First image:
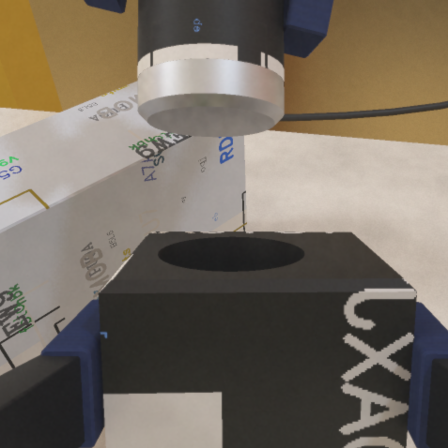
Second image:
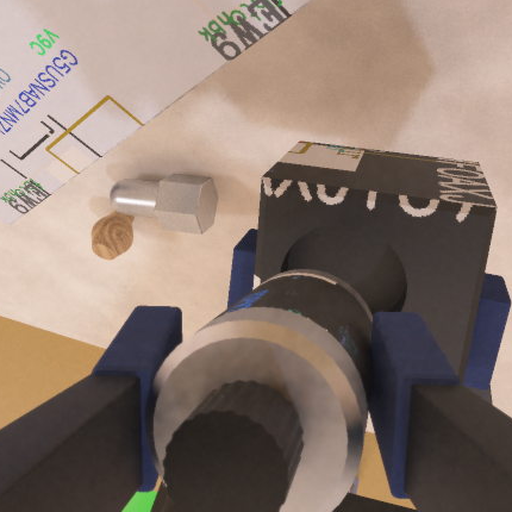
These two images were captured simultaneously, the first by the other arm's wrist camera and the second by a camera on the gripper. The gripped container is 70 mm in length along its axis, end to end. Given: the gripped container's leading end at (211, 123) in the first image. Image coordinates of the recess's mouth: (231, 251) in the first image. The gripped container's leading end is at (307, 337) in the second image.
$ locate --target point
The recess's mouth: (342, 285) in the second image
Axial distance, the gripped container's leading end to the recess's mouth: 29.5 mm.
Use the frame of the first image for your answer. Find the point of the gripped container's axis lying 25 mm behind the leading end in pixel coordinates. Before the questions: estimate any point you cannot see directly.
(211, 12)
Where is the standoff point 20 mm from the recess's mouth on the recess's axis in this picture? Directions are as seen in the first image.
(232, 166)
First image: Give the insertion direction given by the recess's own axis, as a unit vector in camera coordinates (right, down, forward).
[-0.01, 0.98, 0.18]
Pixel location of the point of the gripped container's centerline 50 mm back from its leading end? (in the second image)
(259, 415)
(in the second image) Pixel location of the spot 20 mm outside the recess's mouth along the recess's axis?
(332, 316)
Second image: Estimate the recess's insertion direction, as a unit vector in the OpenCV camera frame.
[0.21, -0.29, 0.93]
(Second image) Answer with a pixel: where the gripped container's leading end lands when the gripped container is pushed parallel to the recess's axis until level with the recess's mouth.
(325, 288)
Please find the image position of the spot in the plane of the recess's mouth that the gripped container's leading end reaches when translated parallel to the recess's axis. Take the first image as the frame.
(212, 253)
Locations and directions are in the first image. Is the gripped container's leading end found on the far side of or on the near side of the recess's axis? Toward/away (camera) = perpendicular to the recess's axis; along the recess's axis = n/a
near side
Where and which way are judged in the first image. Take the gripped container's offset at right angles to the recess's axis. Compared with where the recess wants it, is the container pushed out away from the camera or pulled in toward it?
Pulled in
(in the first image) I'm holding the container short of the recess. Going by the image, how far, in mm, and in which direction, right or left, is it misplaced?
4.4 mm, left
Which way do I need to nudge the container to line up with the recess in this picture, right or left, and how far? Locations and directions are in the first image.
Right, 4.4 mm
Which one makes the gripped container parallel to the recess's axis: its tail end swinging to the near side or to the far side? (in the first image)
near side
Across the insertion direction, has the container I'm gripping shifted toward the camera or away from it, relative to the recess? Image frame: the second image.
It has shifted away from the camera.
